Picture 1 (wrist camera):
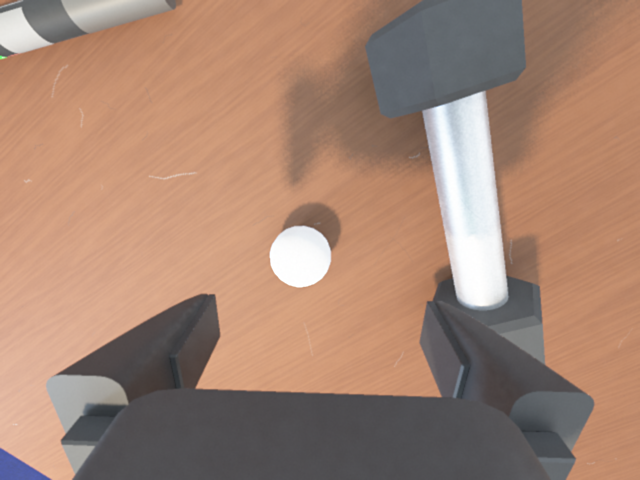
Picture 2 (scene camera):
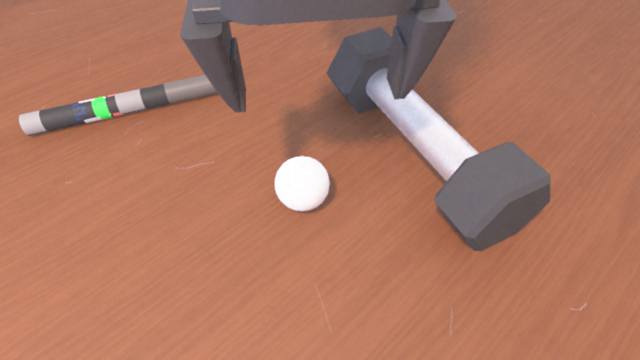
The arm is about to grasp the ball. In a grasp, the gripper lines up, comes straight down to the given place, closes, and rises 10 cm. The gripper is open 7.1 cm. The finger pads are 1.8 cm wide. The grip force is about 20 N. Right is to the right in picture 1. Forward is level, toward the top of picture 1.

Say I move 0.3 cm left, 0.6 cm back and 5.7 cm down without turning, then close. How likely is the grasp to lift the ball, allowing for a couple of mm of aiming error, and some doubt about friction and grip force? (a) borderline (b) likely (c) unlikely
a

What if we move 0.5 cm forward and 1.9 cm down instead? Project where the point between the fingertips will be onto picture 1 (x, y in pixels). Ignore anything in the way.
(321, 279)

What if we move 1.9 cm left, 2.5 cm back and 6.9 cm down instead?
(290, 281)

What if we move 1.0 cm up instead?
(320, 337)

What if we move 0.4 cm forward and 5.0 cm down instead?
(322, 250)

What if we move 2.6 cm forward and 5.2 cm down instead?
(322, 205)

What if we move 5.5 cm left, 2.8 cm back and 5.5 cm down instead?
(222, 296)
